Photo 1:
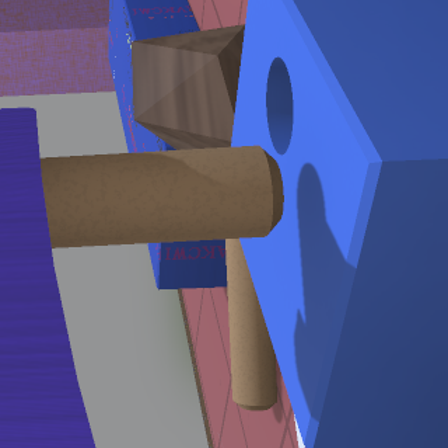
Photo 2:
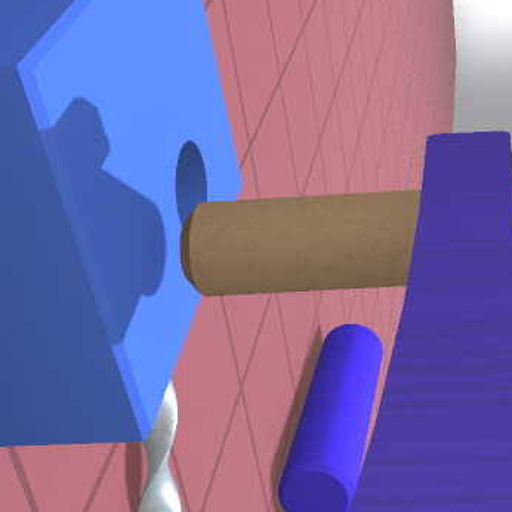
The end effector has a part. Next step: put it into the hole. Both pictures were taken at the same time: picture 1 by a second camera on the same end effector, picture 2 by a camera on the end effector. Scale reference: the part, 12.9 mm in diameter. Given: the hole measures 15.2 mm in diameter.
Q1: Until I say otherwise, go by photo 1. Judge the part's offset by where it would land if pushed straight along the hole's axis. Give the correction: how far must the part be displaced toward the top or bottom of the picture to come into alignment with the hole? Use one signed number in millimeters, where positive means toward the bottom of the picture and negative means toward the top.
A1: -12.4 mm
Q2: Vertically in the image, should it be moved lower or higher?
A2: Higher
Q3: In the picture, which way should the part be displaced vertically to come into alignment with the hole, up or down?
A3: Up
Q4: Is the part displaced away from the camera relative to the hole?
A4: No
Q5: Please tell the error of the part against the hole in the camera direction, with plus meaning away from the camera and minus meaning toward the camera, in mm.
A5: -13.0 mm
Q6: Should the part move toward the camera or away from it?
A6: away
